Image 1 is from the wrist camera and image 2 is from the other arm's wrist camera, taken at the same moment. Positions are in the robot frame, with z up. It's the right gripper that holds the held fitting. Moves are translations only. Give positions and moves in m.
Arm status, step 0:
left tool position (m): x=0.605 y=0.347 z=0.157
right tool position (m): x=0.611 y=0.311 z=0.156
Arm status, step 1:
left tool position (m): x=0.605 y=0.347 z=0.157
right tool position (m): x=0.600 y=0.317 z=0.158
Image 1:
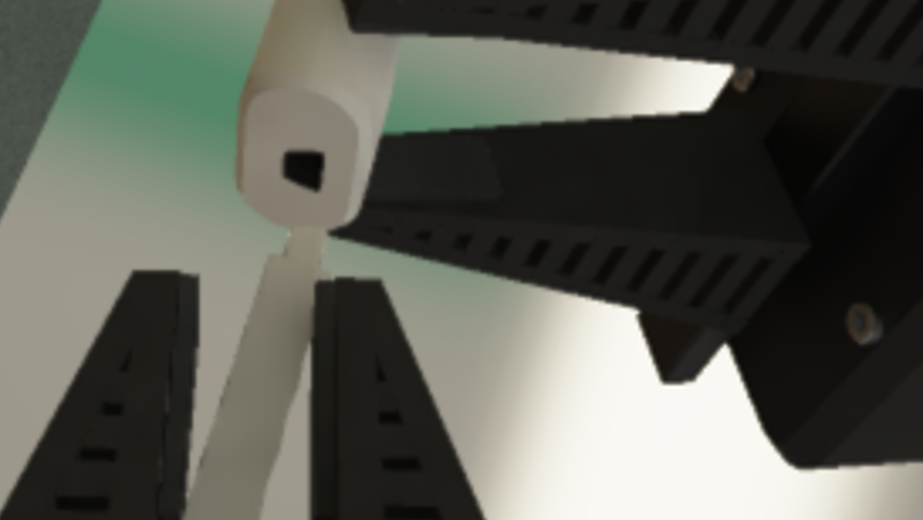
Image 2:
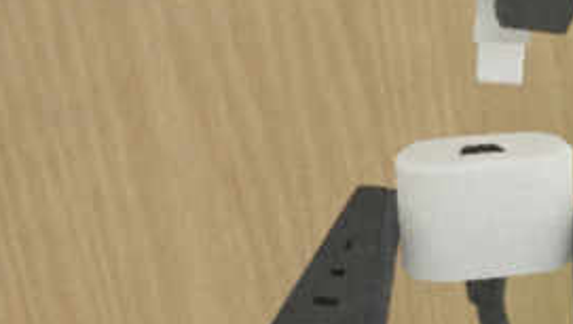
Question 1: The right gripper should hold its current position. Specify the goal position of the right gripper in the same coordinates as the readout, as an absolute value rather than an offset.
x=0.600 y=0.317 z=0.158
